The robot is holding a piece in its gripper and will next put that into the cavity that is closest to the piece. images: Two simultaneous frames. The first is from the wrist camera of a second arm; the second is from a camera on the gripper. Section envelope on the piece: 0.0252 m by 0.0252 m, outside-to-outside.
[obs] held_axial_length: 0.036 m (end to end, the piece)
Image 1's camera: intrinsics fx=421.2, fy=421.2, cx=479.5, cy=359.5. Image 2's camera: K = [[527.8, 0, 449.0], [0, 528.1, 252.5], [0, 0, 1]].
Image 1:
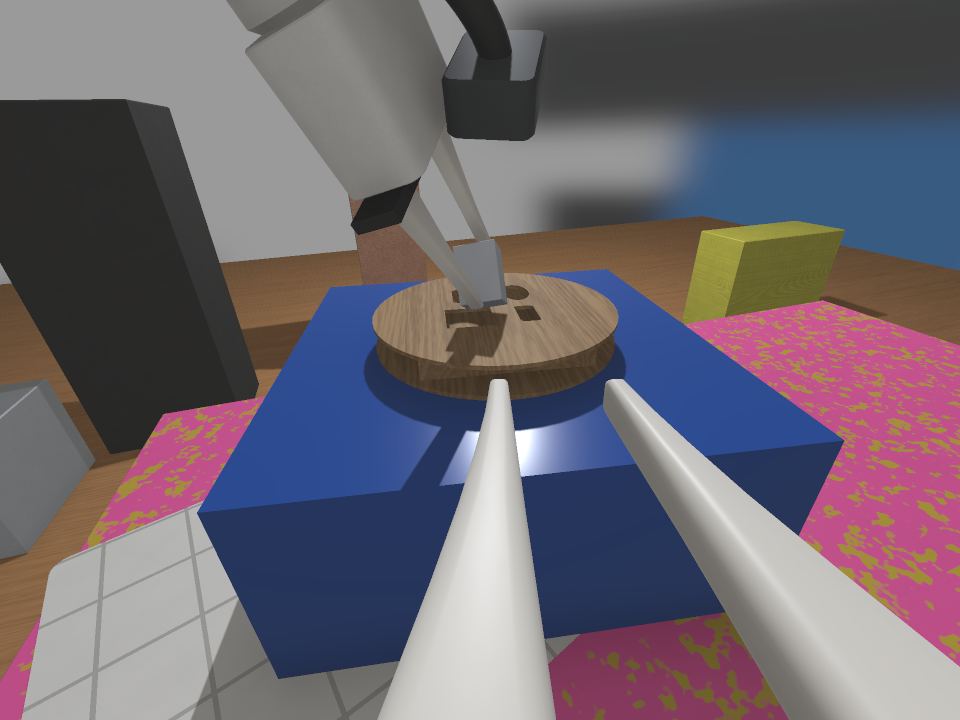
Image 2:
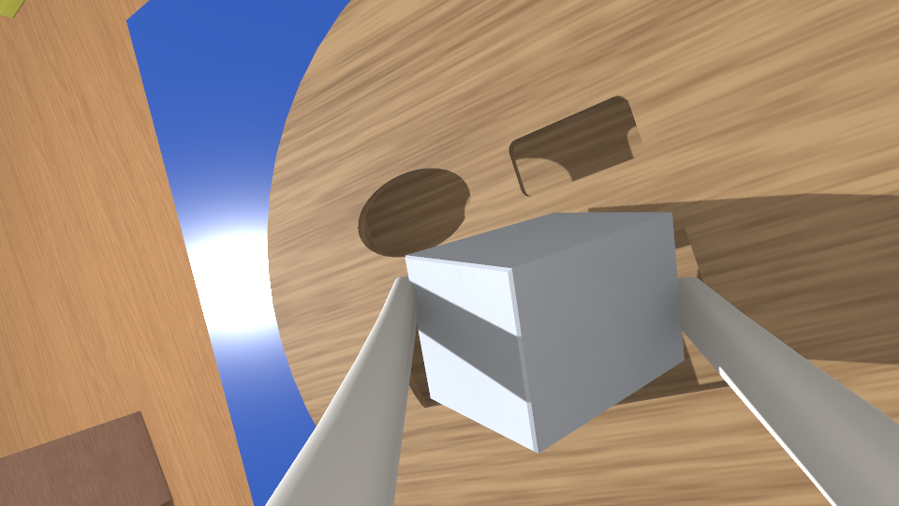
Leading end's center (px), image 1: (484, 305)
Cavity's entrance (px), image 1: (469, 317)
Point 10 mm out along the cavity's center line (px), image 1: (468, 302)
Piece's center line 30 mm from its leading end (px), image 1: (478, 256)
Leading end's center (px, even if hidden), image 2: (615, 279)
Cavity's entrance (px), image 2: (630, 324)
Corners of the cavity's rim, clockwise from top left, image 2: (537, 272), (684, 227), (738, 384), (580, 411)
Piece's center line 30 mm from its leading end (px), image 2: (491, 332)
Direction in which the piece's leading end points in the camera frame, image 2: [0.80, -0.24, 0.56]
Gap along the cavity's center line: 8 mm
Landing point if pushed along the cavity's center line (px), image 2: (622, 275)
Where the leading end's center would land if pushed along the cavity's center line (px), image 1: (485, 316)
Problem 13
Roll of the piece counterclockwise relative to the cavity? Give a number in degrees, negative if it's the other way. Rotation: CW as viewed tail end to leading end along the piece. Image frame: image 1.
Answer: -16
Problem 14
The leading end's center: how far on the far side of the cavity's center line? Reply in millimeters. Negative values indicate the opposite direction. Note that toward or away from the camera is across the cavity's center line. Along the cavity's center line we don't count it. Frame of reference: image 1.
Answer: -1
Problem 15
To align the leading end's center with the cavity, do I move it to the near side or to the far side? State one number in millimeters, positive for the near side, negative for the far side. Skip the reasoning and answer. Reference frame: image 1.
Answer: -1
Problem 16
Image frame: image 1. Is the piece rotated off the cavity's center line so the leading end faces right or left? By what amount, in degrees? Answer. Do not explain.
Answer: Right, 5 degrees
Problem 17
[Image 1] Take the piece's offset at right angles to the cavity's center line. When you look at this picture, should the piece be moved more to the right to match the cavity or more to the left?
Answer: left
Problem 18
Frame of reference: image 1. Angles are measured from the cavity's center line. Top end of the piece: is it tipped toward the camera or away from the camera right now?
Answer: away
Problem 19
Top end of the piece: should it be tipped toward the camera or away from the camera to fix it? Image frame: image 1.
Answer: toward
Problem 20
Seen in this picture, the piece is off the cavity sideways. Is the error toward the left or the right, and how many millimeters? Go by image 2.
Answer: Toward the left, 2 mm
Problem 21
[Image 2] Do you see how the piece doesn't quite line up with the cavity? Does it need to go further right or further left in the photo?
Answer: It needs to go further right.
